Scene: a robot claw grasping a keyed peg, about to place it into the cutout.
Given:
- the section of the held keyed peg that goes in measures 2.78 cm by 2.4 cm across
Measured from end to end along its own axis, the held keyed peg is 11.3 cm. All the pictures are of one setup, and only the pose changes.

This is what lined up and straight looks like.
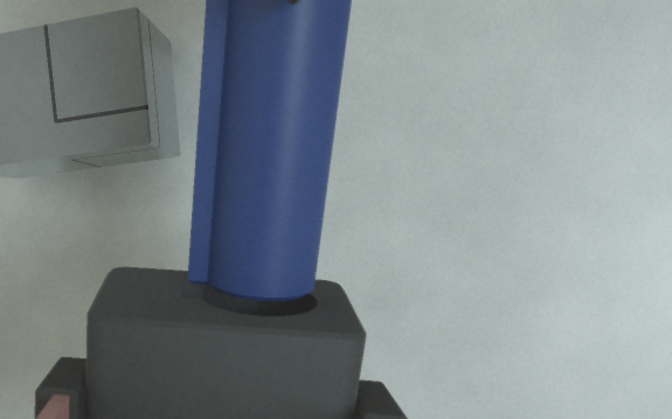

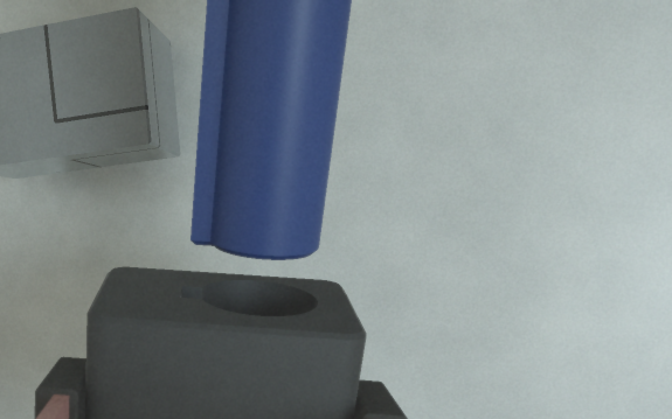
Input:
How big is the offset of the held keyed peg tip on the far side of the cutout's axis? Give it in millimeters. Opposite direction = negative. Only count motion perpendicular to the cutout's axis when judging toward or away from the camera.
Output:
1.1

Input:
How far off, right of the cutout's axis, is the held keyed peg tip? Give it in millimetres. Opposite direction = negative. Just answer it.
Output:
0.0

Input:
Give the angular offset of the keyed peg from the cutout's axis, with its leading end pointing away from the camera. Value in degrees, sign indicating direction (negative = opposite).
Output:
0

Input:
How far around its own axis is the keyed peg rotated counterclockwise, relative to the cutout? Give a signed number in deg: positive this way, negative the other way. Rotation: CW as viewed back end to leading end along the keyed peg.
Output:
0

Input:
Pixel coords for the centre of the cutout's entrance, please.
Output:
(257, 296)

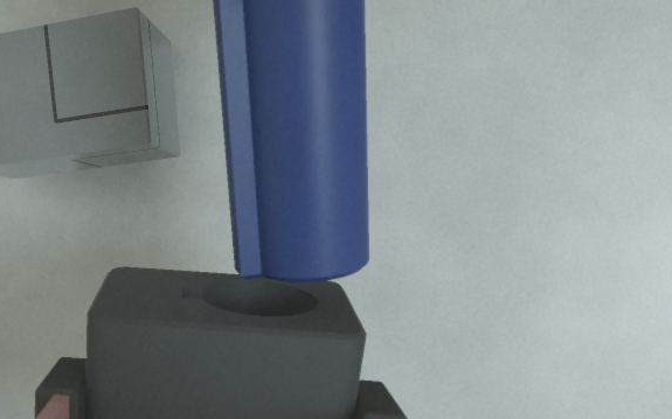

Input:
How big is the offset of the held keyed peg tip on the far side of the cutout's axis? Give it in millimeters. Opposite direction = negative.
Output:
-2.6

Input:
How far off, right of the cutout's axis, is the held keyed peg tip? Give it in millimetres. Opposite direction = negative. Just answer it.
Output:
10.6

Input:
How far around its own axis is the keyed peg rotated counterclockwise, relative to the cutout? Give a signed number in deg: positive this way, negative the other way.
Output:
11

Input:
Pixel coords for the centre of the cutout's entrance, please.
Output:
(257, 296)

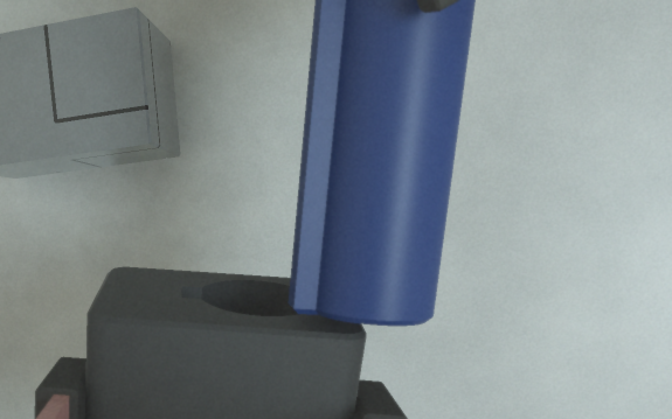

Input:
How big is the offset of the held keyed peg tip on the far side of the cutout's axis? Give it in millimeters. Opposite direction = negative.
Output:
-12.7

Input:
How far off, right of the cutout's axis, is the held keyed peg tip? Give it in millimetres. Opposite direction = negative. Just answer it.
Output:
23.3

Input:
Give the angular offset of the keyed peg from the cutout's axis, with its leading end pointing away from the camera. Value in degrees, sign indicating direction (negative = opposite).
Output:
-8

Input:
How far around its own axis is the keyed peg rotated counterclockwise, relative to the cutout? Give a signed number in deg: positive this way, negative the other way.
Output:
5

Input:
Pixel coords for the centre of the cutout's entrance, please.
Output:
(257, 296)

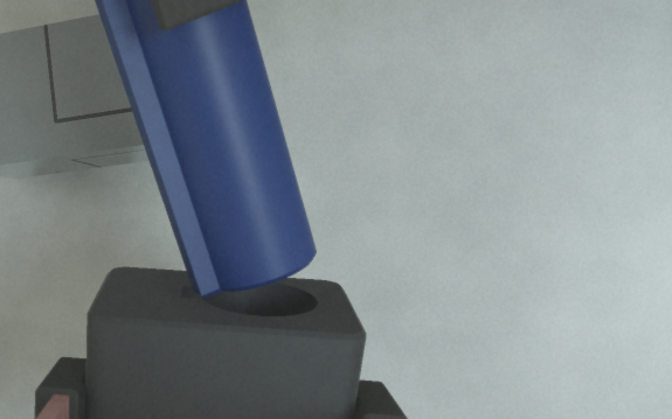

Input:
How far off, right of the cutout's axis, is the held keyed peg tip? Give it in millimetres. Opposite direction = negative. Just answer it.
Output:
0.8

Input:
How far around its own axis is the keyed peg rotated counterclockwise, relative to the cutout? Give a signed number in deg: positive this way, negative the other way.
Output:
20

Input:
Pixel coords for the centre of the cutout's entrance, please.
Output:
(257, 296)
